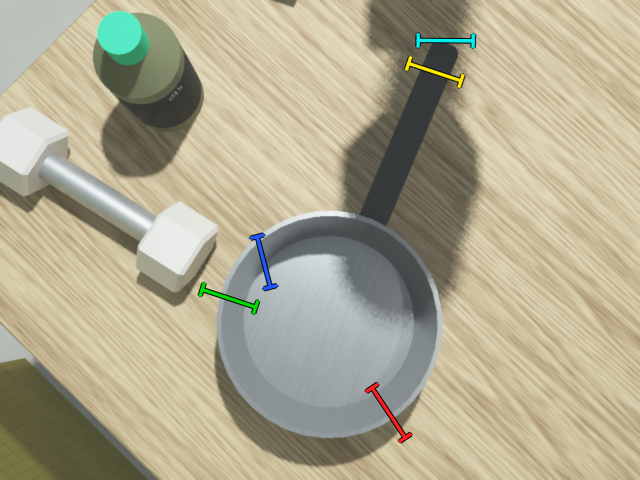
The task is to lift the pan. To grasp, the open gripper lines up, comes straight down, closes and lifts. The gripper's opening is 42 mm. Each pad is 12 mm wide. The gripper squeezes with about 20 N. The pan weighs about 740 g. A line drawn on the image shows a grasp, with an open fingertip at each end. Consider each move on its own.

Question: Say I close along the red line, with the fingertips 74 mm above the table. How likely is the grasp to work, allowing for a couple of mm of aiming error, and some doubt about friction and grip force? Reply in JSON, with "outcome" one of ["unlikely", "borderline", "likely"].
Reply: {"outcome": "unlikely"}

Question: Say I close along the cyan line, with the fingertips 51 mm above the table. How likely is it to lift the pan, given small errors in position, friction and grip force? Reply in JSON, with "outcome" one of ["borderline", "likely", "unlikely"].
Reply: {"outcome": "unlikely"}
